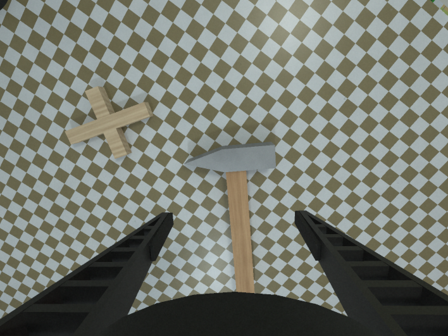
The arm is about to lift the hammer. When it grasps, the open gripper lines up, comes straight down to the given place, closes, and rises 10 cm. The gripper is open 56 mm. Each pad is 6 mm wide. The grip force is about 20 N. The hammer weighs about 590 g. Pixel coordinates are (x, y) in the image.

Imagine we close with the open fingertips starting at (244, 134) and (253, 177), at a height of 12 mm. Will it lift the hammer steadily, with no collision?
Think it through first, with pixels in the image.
Way in: clear.
The fingers overlap it by 16 mm from their tips.
Width at the pads: 28 mm
Once gripped, the pads press on it about 5° from head-on.
Weight: about 590 g
Center of mass: (238, 165), 18 mm horizontally from the middle of where it's gripped
The pads can hold that.
Answer: Yes.
